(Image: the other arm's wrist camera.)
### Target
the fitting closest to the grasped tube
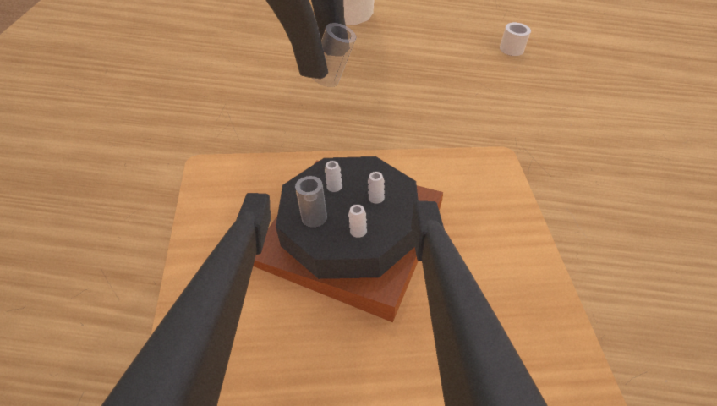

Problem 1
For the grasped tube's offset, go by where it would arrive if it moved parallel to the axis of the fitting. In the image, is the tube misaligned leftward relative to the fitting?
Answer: No
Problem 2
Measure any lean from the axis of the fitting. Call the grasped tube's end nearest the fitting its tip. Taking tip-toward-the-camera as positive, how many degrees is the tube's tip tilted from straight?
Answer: -6 degrees
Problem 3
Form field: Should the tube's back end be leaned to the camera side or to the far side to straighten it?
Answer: The back end should be leaned 6° to the far side.
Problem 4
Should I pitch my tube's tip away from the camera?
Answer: No.
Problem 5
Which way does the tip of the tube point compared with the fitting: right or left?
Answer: Left
